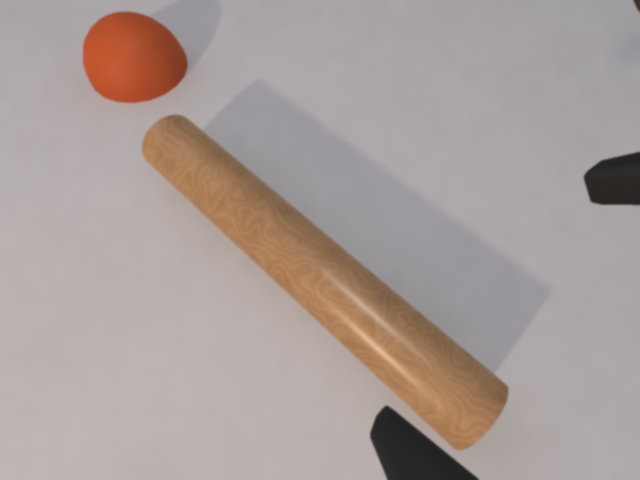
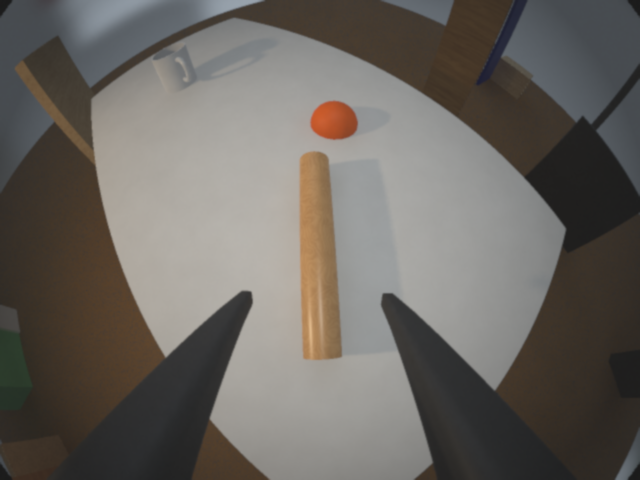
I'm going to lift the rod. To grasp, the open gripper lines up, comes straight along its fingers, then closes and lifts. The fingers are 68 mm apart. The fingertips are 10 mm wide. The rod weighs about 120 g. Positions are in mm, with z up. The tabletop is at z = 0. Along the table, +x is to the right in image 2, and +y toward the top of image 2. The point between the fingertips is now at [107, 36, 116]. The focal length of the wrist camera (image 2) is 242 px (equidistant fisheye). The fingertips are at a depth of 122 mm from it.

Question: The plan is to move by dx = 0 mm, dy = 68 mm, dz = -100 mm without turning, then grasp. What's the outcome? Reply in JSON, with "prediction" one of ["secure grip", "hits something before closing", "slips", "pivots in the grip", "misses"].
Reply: {"prediction": "secure grip"}

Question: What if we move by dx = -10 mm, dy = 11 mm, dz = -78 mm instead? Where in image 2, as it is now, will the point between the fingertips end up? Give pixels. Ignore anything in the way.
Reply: [304, 298]

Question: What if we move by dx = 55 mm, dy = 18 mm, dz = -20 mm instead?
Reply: [403, 273]
